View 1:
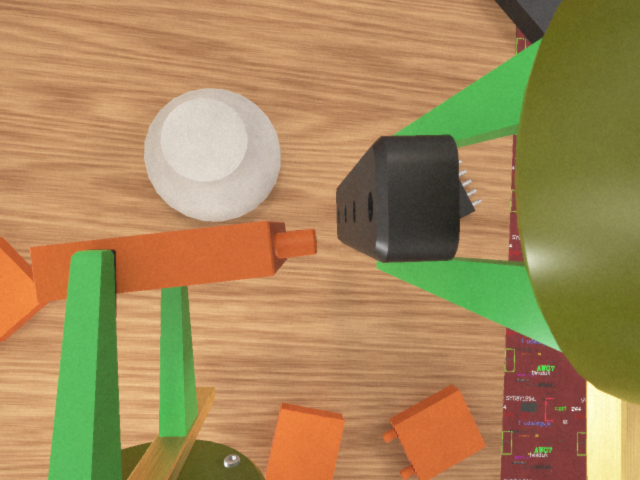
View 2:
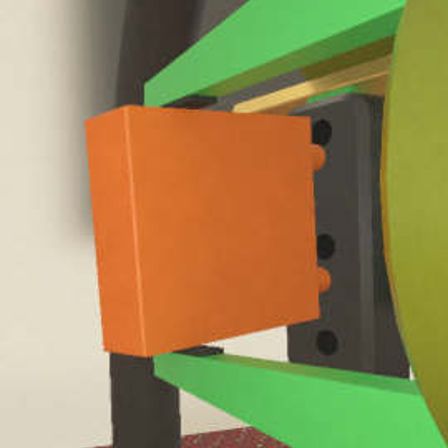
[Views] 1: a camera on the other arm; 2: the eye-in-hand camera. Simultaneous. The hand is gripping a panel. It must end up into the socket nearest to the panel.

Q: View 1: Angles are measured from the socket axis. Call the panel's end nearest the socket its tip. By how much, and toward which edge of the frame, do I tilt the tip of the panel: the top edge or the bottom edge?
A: 5° toward the bottom edge
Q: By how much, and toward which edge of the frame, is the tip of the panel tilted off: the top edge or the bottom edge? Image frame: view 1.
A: 5° toward the top edge
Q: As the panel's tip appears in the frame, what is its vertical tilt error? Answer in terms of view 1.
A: Tip tilted up
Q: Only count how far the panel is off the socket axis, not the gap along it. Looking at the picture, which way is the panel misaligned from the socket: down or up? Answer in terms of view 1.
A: Down
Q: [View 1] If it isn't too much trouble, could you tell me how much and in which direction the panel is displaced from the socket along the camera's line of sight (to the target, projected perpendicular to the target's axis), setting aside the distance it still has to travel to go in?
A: 7.4 mm away from the camera
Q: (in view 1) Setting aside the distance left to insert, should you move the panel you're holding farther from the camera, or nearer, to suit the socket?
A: Nearer
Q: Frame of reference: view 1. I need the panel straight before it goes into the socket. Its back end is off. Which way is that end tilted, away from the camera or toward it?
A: Away from the camera.
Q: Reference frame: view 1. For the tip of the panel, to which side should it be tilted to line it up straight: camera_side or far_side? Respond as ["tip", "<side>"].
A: ["tip", "far_side"]
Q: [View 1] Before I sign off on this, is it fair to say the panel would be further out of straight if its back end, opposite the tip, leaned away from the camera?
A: Yes
